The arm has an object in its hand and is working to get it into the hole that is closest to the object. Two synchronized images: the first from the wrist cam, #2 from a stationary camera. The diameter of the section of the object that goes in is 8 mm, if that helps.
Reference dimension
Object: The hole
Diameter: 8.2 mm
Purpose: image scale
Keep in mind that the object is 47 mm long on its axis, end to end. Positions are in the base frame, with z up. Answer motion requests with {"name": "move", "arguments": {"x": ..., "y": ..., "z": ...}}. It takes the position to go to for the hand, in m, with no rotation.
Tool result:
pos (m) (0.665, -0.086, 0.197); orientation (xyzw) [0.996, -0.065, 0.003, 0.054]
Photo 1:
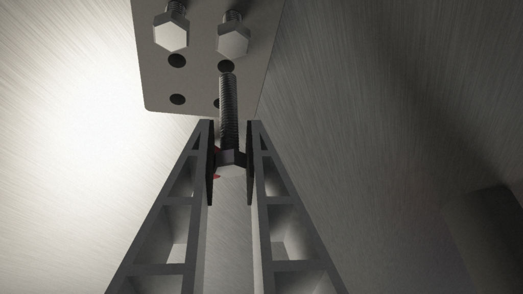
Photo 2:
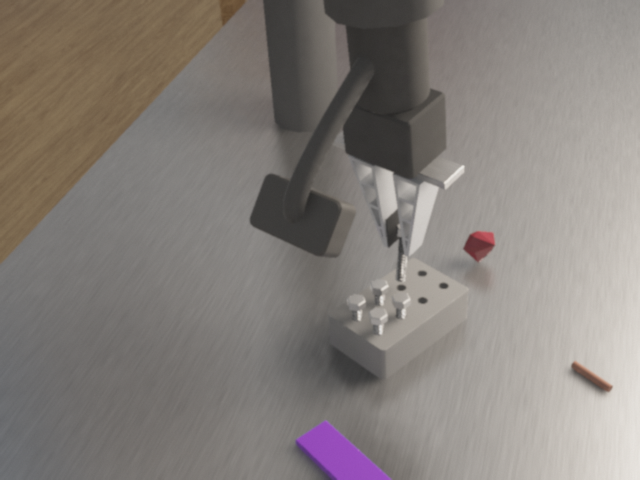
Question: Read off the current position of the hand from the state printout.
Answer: (0.665, -0.086, 0.197)
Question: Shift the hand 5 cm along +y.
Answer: {"name": "move", "arguments": {"x": 0.665, "y": -0.036, "z": 0.197}}
